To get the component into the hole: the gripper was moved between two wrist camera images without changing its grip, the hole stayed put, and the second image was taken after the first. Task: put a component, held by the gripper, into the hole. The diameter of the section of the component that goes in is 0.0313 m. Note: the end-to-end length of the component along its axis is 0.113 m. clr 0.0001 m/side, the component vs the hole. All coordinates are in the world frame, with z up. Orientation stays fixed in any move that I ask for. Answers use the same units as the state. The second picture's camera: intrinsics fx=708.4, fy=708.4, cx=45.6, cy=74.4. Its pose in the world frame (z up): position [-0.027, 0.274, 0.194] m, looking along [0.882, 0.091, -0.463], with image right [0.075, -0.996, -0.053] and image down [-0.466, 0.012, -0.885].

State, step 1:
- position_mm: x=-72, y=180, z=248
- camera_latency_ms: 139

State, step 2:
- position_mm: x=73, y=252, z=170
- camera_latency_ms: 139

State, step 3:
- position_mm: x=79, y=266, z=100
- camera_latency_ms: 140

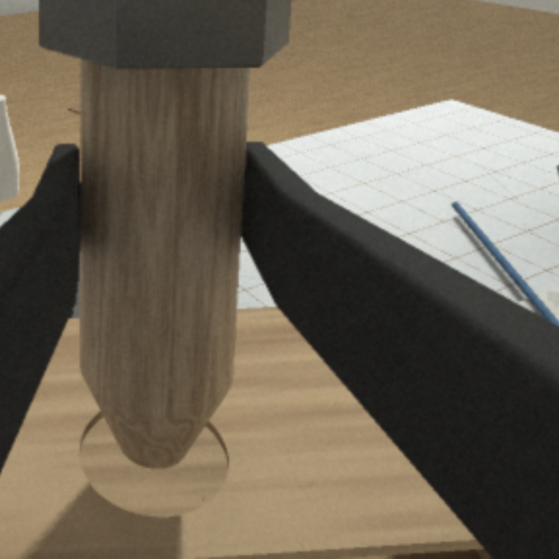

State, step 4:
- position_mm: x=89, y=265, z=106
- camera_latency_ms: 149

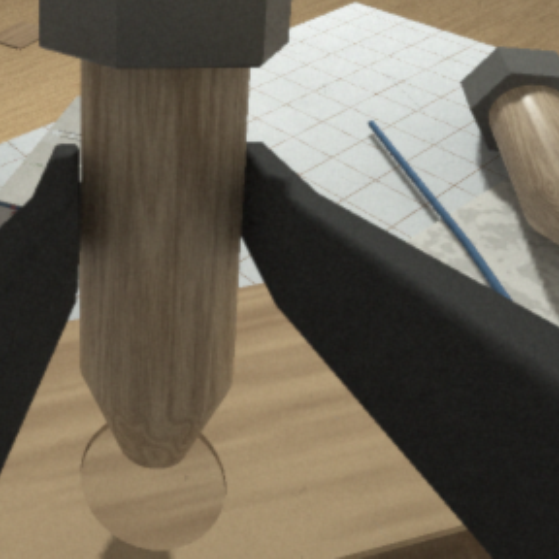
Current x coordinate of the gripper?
89 mm
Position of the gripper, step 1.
x=-72, y=180, z=248
